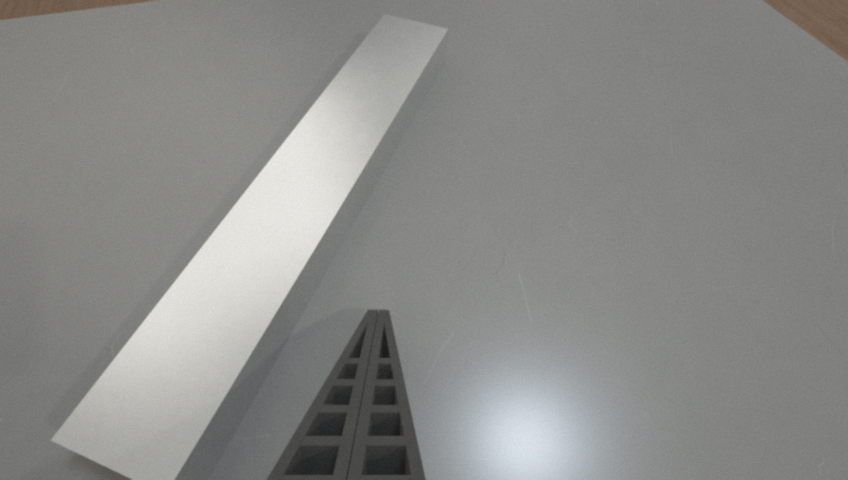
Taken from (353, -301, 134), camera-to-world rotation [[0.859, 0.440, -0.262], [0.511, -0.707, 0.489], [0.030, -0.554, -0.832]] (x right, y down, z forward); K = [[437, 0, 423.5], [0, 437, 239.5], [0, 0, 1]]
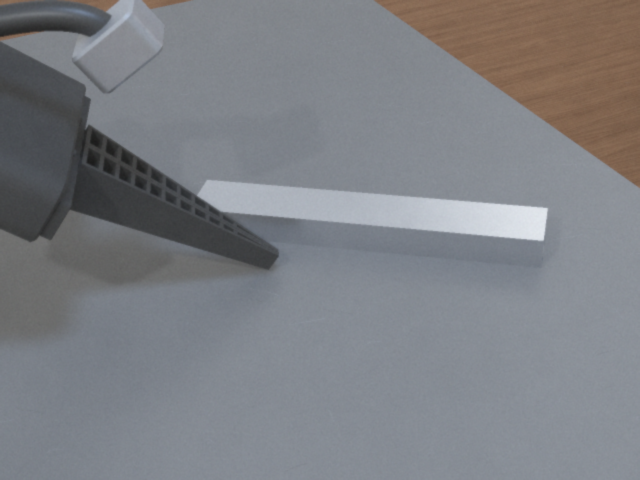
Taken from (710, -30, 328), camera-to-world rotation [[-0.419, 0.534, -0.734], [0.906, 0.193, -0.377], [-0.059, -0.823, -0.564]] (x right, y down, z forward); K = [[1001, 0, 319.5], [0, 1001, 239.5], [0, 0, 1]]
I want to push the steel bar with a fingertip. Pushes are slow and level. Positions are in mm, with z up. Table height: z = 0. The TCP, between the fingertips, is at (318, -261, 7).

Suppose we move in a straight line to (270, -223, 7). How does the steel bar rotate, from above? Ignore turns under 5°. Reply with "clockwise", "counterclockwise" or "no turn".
no turn
